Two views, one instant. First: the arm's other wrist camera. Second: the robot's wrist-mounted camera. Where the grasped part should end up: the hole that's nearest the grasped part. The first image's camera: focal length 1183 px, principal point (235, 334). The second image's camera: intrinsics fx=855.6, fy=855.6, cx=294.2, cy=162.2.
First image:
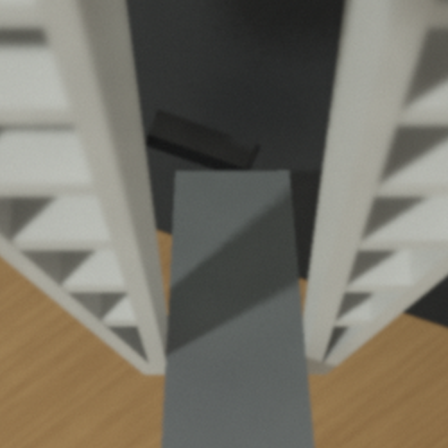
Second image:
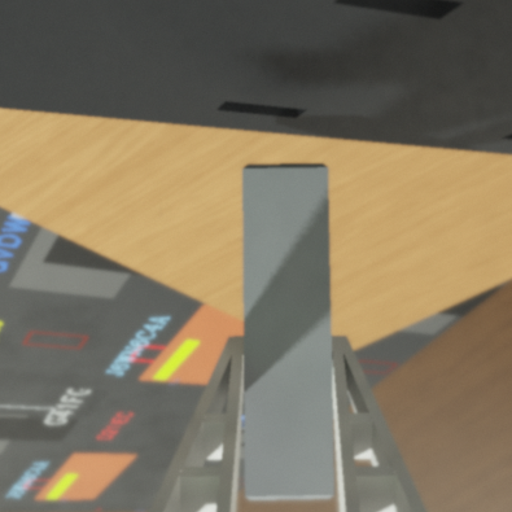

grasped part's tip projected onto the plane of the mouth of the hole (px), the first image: (231, 154)
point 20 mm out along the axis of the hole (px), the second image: (261, 210)
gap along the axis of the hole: 11 mm
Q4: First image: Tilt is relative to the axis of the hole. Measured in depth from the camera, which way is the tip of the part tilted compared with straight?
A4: Toward the camera
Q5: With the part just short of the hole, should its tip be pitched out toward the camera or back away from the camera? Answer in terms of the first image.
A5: Back away from the camera
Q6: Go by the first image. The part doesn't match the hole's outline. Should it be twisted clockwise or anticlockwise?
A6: clockwise
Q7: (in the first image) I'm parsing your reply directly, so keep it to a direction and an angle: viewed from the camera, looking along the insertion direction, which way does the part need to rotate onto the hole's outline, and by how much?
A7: clockwise 21°
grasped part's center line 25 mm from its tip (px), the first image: (234, 285)
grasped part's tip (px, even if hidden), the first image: (232, 185)
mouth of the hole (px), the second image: (261, 109)
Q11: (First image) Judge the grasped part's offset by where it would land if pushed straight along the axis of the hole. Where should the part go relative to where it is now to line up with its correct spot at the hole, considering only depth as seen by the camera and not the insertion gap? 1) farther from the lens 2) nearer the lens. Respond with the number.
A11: 2
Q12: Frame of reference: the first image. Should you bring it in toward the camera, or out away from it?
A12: In toward the camera
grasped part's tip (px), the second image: (285, 164)
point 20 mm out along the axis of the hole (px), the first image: (200, 204)
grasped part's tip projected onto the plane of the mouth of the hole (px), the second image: (284, 111)
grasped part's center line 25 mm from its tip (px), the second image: (287, 293)
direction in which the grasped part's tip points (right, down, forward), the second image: [-0.01, -0.99, 0.12]
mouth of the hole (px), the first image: (202, 145)
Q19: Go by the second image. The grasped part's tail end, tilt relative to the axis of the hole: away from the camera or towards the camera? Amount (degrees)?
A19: 6 degrees away
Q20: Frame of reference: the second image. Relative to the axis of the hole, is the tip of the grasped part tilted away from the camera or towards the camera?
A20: towards
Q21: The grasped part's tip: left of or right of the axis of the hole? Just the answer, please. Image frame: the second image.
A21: right
